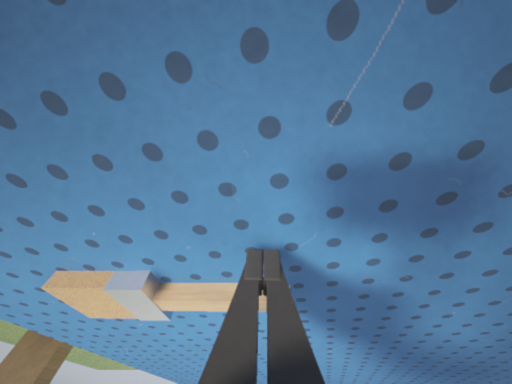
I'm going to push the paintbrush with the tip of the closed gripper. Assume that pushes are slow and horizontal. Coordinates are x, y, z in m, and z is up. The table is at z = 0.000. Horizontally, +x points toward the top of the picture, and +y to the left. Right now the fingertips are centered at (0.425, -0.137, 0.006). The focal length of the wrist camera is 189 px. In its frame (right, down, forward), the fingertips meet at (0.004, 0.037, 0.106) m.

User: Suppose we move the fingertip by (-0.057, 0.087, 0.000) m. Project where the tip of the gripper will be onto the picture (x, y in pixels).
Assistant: (146, 297)

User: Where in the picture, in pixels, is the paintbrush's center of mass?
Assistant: (154, 297)

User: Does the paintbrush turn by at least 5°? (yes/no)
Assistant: no
